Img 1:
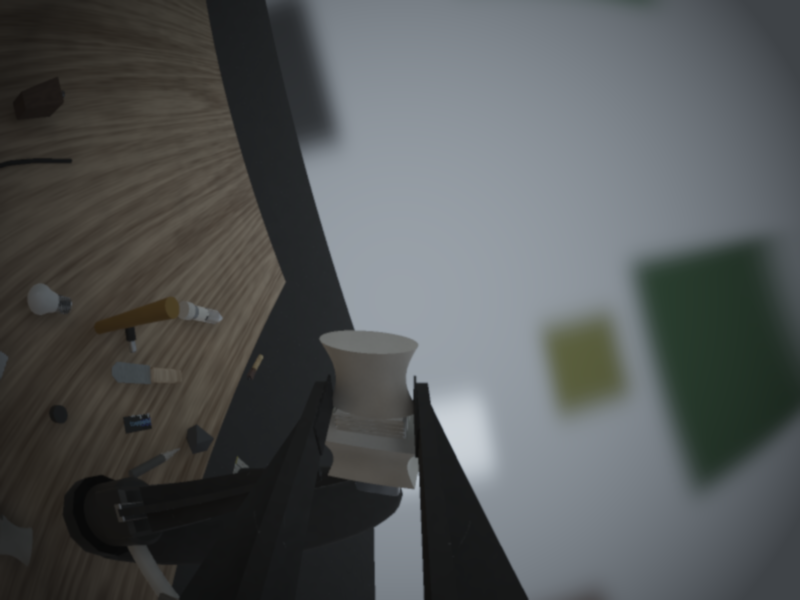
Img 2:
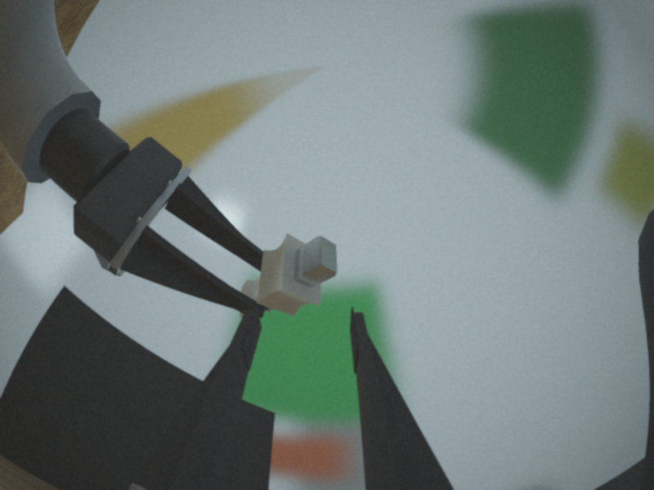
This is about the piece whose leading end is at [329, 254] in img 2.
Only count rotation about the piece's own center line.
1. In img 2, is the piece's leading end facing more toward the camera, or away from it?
toward
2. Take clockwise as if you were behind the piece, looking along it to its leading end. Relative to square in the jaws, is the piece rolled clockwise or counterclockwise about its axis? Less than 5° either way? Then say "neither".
clockwise
